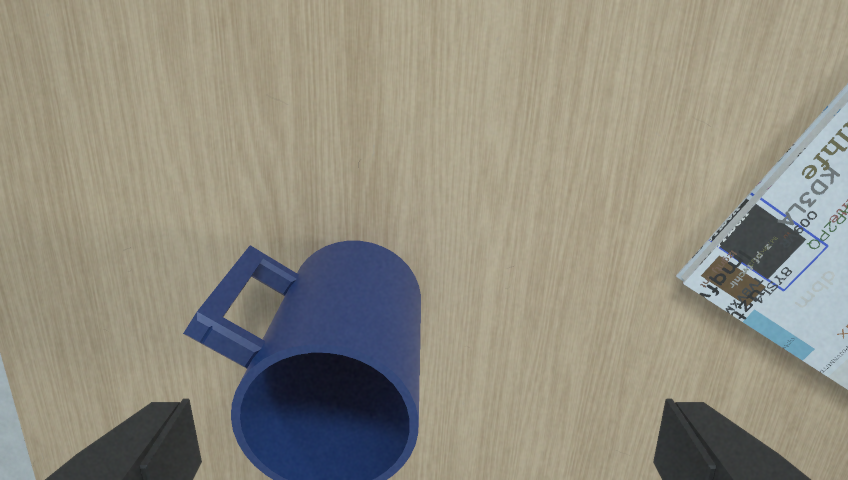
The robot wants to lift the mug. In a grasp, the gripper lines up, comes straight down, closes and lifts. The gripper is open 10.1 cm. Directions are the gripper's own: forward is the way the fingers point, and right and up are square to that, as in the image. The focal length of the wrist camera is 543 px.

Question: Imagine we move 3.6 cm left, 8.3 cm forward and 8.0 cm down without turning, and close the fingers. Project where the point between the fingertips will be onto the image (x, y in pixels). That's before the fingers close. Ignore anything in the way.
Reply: [341, 445]

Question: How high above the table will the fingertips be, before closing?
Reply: 9.1 cm

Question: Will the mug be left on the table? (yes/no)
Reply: no
